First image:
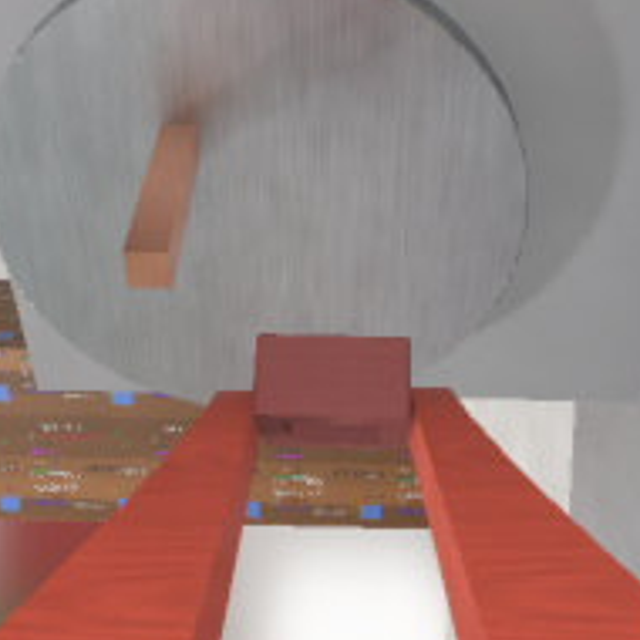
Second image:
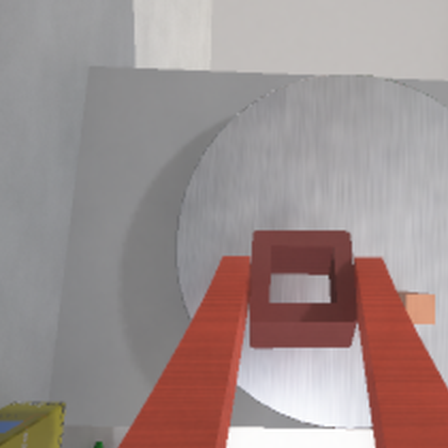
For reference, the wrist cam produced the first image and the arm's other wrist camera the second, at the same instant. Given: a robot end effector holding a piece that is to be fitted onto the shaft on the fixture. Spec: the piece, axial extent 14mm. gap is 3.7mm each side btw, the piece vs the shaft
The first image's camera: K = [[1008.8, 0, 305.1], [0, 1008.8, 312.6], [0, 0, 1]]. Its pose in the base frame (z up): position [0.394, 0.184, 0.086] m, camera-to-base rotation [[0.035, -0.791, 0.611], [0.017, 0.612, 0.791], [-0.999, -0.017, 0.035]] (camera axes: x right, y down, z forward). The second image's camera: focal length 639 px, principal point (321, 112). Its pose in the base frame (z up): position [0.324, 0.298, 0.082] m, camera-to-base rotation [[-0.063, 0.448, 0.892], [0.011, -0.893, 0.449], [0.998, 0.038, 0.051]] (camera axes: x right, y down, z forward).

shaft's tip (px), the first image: (147, 271)
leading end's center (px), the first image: (336, 357)
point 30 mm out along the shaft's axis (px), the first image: (119, 379)
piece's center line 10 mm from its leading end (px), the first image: (334, 412)
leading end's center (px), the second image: (299, 301)
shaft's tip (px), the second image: (420, 309)
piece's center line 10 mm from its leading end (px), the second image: (302, 281)
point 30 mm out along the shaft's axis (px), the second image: (445, 314)
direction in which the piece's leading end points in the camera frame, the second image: [-0.08, 0.71, 0.70]
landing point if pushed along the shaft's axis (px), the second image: (298, 299)
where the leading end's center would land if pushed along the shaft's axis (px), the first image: (337, 282)
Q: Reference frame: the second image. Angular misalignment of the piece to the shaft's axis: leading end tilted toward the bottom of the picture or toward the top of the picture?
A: down
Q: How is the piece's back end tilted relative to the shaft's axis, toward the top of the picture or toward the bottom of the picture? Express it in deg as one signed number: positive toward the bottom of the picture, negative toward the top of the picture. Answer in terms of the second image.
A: -31.1
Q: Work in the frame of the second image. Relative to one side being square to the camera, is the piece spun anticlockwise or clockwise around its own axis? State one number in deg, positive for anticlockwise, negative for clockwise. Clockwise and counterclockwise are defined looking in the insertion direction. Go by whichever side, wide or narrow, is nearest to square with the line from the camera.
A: +7.0
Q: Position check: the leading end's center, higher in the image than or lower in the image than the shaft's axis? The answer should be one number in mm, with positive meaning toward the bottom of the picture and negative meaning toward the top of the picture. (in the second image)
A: -3.0
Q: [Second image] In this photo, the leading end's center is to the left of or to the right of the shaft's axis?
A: left
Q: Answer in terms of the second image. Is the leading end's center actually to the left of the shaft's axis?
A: yes
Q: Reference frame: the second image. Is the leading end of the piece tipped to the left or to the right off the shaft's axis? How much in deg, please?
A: 1.7° left
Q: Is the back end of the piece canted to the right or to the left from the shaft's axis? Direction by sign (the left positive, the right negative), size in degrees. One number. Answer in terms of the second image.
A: -1.7
